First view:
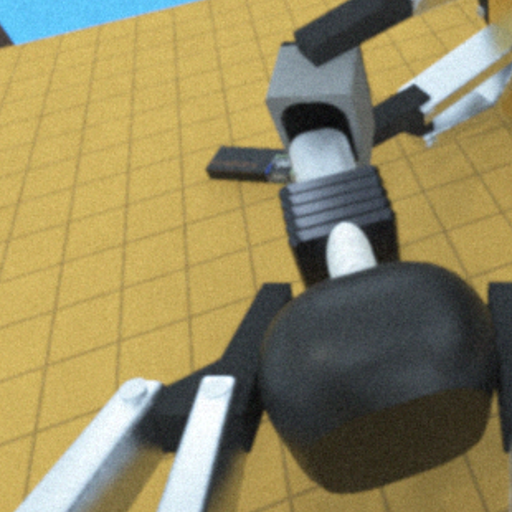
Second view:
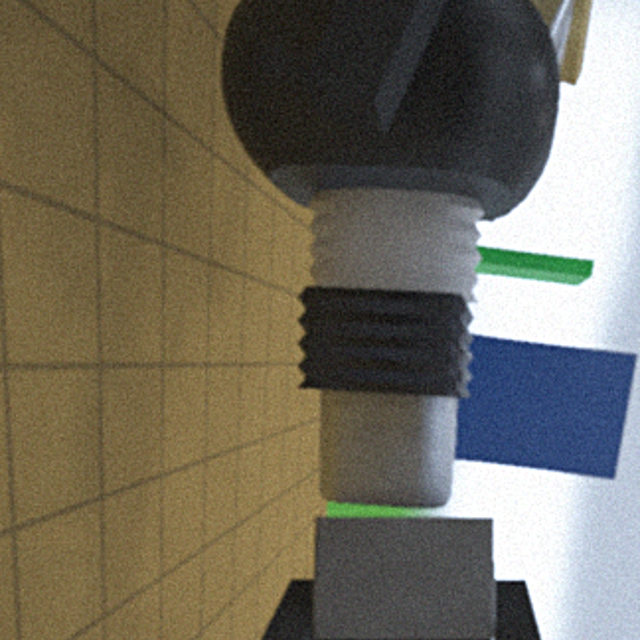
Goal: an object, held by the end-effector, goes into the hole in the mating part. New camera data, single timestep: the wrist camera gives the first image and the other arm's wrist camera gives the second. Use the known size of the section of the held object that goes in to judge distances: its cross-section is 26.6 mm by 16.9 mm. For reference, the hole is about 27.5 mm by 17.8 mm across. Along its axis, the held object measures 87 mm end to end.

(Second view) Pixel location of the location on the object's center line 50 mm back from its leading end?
(394, 240)

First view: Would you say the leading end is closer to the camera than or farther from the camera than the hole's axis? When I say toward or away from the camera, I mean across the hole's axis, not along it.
farther

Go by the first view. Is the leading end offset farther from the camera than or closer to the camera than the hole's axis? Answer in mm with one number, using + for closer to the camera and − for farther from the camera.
-4.5

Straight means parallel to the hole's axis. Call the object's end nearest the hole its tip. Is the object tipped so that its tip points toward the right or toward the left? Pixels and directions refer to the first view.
Its tip points toward the left.

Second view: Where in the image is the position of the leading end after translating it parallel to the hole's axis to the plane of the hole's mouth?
(386, 524)

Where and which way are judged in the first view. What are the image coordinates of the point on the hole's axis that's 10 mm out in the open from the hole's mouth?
(316, 164)

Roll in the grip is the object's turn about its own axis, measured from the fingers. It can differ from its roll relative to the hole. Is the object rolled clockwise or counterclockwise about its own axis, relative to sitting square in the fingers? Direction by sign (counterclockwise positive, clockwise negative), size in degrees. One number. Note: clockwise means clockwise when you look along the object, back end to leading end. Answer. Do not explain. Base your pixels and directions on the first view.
1

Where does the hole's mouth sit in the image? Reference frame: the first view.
(321, 139)

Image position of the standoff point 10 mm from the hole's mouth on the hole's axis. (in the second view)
(410, 476)

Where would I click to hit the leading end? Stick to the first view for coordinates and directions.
(322, 163)

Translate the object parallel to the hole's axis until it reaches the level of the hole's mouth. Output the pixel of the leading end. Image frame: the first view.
(324, 150)

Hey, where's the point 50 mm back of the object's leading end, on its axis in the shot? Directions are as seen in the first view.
(361, 298)

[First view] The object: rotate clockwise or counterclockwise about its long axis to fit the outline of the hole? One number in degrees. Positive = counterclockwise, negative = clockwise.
4

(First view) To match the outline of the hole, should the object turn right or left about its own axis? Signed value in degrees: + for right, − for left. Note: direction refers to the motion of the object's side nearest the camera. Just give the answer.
-4

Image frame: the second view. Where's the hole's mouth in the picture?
(409, 524)

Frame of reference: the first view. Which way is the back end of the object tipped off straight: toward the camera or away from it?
The back end is tipped toward the camera.

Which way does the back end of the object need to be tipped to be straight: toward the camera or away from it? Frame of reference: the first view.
The back end needs to be tipped away from the camera.

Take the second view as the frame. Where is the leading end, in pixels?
(386, 499)

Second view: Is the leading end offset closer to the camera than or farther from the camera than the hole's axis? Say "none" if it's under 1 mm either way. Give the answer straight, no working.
none
